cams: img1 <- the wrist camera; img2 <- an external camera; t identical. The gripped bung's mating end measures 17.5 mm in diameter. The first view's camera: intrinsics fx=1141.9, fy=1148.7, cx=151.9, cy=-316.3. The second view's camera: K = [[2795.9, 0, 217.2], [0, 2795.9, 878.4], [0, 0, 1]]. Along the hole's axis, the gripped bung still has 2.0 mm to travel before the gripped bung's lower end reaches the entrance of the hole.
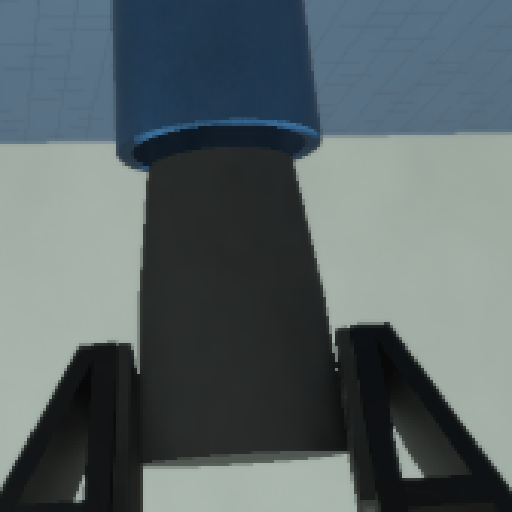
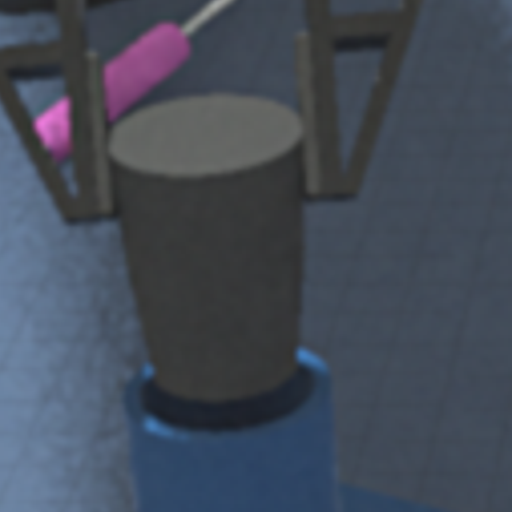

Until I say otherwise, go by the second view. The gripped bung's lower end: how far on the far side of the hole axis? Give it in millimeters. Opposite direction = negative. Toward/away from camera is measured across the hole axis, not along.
1.1
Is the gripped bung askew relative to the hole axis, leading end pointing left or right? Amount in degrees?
0 degrees
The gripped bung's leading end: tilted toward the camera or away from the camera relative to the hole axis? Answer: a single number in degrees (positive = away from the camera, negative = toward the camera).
0
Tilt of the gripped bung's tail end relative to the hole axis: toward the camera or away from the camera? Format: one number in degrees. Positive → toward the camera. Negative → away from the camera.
0
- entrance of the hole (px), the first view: (219, 149)
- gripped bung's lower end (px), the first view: (220, 167)
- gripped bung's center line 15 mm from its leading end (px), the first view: (234, 339)
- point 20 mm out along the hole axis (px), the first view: (237, 378)
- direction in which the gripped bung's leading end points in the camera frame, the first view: [-0.05, -0.80, 0.60]
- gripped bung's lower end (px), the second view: (225, 365)
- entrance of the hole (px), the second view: (226, 389)
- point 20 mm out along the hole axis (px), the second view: (210, 200)
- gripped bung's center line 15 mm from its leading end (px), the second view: (212, 224)
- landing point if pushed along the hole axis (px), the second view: (226, 383)
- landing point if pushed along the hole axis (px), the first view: (218, 146)
